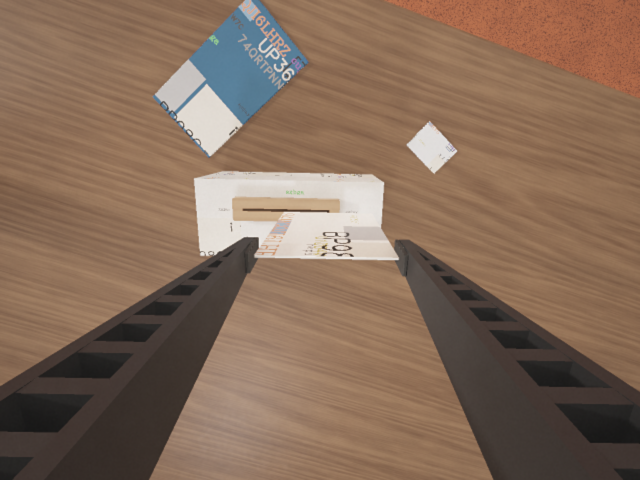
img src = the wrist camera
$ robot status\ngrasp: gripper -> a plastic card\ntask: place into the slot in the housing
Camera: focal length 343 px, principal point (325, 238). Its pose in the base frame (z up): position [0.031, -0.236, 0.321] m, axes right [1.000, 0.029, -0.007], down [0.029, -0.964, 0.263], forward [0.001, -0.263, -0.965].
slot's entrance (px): (285, 210)
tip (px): (327, 213)
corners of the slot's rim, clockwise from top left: (243, 208), (328, 210), (328, 212), (243, 211)
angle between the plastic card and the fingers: 3 degrees

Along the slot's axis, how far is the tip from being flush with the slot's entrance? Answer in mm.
Unclear from nearly end-on: probably 0 to 12 mm. A side view would help.
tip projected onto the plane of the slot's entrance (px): (328, 211)

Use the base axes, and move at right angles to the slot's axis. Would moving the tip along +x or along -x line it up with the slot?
-x

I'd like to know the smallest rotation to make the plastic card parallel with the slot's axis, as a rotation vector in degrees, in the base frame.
[0, 0, 0]

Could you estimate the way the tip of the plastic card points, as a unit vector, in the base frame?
[0.01, 0.00, -1.00]

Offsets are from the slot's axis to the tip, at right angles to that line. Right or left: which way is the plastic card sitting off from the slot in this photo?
right

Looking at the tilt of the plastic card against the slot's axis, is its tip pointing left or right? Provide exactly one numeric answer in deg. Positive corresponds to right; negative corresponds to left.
0

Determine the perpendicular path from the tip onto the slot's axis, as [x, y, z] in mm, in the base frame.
[-26.5, 0.0, 0.0]

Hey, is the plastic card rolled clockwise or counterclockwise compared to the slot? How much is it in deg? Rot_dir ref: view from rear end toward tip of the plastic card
0 degrees
